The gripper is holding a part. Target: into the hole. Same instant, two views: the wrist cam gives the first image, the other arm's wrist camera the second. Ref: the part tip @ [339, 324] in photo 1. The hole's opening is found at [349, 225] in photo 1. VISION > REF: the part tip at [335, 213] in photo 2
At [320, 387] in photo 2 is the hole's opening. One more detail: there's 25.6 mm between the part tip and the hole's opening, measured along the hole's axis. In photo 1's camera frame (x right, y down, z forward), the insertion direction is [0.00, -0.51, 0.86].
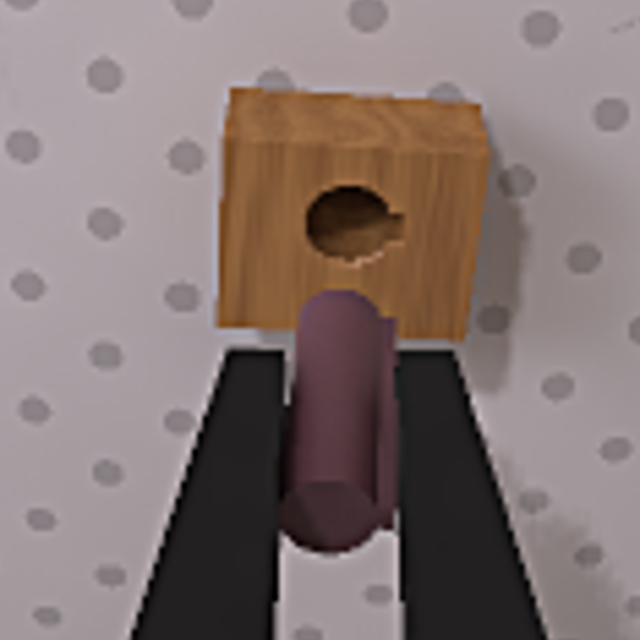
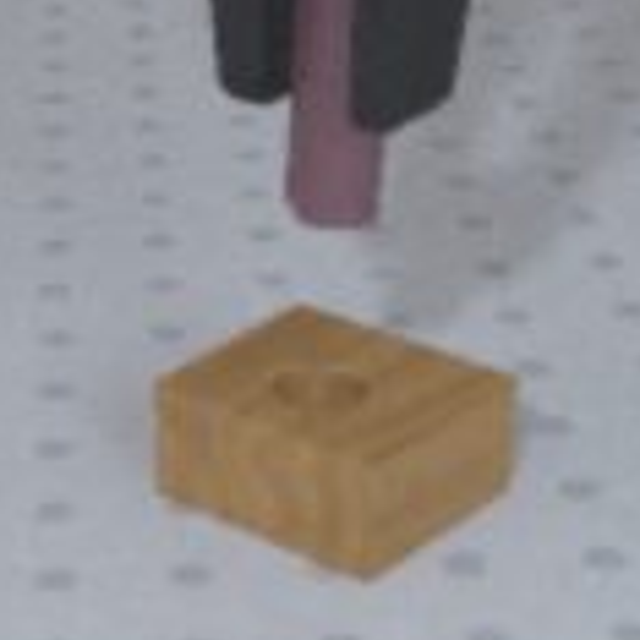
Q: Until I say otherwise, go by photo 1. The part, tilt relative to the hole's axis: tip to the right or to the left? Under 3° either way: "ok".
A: ok
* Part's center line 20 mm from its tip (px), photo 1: [333, 421]
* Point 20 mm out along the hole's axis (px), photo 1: [349, 299]
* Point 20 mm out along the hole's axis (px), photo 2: [325, 252]
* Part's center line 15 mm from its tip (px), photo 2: [345, 101]
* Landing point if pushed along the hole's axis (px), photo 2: [328, 389]
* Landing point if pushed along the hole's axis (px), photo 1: [340, 226]
